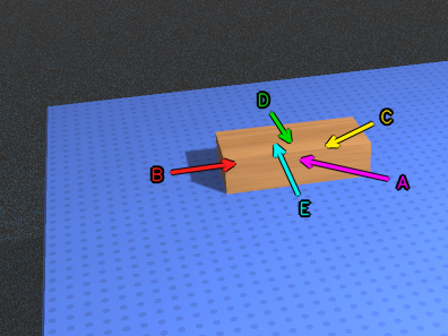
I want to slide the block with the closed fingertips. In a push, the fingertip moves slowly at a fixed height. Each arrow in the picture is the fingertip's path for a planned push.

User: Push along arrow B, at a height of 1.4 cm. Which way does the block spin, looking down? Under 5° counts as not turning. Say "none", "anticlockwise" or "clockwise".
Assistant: none
